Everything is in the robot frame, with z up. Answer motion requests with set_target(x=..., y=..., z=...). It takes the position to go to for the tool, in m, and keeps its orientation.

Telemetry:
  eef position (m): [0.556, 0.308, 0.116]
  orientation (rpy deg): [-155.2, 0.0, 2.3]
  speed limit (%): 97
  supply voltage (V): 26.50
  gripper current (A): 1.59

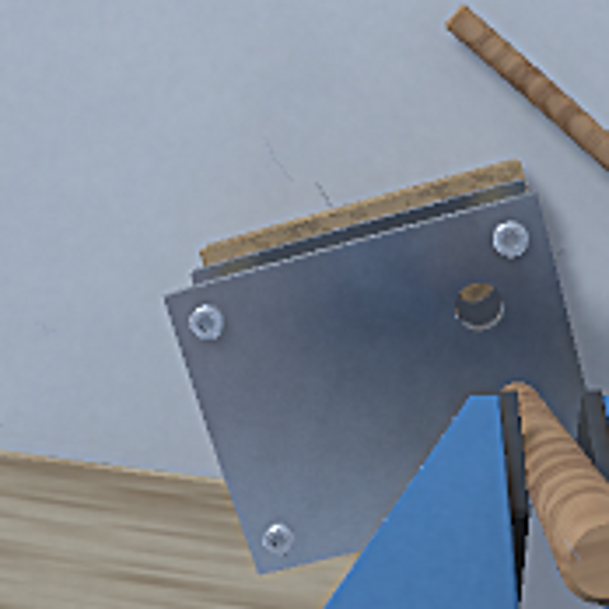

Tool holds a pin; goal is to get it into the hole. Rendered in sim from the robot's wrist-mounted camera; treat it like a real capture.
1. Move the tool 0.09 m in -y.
set_target(x=0.556, y=0.218, z=0.116)
